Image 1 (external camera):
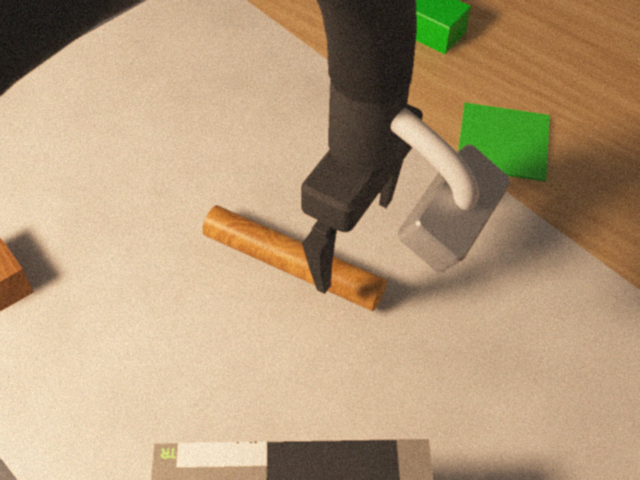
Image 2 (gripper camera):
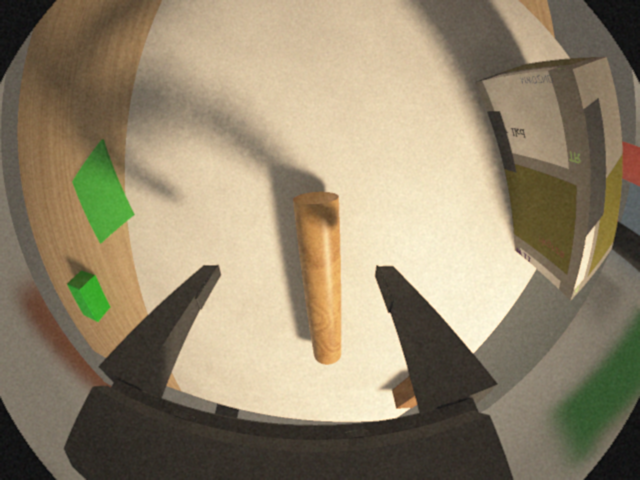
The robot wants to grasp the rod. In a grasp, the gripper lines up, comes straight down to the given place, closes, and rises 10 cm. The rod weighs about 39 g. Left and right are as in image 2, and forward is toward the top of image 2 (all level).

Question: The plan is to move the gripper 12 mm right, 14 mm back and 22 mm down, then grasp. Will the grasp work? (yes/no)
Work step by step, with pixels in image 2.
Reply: Open fingertips: (256, 269) and (383, 268)
Their height above the table: 21 mm
Way in: clear.
The fingers overlap it by 4 mm from their tips.
They meet a corner or a slope.
That's too steep for friction to hold.
Answer: no
